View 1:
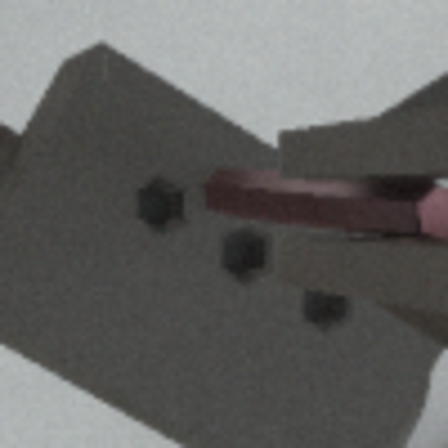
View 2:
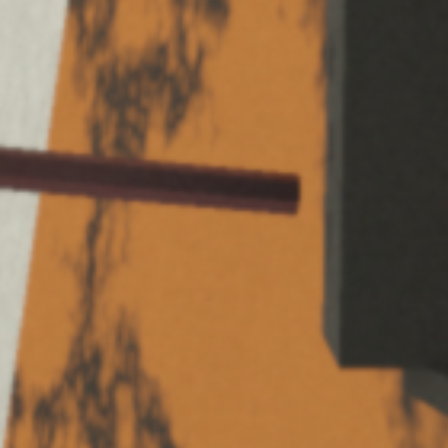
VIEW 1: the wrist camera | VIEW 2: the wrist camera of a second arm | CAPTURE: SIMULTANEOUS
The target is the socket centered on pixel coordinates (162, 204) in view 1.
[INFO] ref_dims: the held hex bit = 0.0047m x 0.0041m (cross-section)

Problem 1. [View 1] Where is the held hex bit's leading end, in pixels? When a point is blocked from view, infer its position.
[223, 191]
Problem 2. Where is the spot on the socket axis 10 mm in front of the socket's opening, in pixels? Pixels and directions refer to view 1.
[192, 197]
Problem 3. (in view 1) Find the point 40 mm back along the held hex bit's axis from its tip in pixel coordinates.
[395, 208]
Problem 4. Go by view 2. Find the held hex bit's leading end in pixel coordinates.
[298, 194]
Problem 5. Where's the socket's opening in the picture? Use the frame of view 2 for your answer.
[329, 231]
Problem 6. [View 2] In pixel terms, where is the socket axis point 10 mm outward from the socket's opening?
[235, 231]
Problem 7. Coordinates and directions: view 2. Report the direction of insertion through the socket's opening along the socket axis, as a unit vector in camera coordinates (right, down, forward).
[0.98, 0.01, 0.17]
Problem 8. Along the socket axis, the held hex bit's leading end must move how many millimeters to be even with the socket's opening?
3.2 mm
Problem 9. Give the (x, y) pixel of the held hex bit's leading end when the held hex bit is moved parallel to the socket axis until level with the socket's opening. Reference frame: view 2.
[327, 195]
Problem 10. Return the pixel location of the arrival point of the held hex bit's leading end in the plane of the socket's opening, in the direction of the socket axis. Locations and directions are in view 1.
[214, 193]
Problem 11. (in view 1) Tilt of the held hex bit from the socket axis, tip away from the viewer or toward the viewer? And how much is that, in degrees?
Toward, 1°
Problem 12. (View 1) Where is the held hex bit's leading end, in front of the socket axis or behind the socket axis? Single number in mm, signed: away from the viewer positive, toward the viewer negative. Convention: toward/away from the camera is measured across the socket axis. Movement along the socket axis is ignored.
5.1
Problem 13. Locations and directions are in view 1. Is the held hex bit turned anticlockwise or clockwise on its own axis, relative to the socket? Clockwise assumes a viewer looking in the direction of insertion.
Anticlockwise
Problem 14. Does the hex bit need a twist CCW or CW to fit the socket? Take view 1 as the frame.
It needs an 11° twist CW.
